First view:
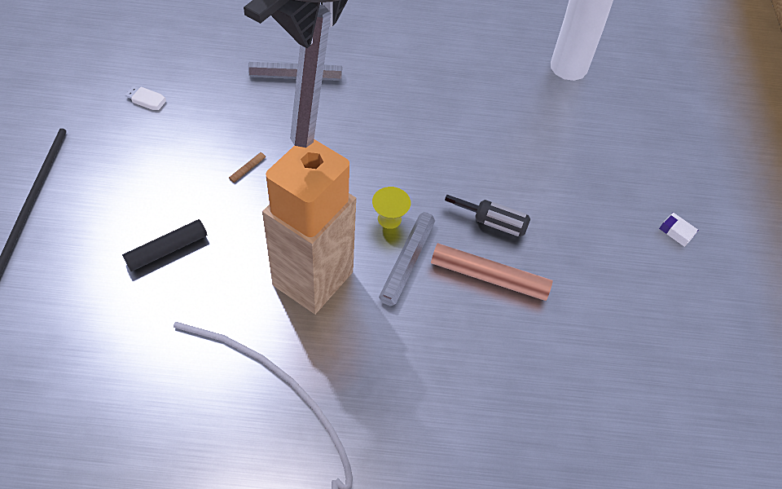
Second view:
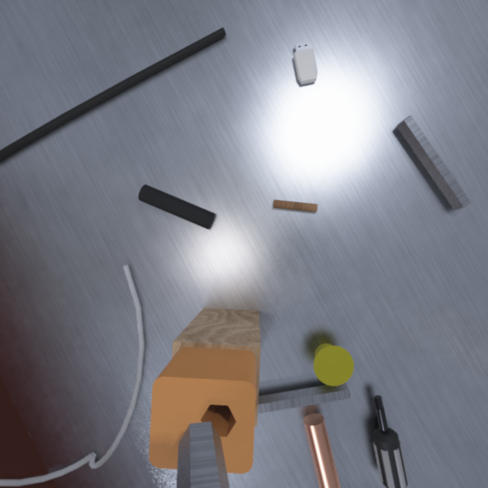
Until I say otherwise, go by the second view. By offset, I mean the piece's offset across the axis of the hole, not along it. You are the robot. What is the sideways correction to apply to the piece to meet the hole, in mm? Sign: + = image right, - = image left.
+5.6 mm
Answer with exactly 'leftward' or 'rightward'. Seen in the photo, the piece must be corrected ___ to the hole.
rightward
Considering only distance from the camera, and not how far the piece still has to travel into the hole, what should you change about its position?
Move it farther from the camera
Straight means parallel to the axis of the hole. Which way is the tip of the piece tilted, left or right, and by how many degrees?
Left, 13 degrees
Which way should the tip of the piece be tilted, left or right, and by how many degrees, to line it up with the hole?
Right, 13 degrees
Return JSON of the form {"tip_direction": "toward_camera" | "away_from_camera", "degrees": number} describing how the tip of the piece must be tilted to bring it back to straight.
{"tip_direction": "toward_camera", "degrees": 3}
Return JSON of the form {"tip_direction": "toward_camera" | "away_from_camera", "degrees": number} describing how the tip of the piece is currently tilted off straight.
{"tip_direction": "away_from_camera", "degrees": 3}
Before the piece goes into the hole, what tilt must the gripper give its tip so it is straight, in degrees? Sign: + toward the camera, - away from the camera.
+3°
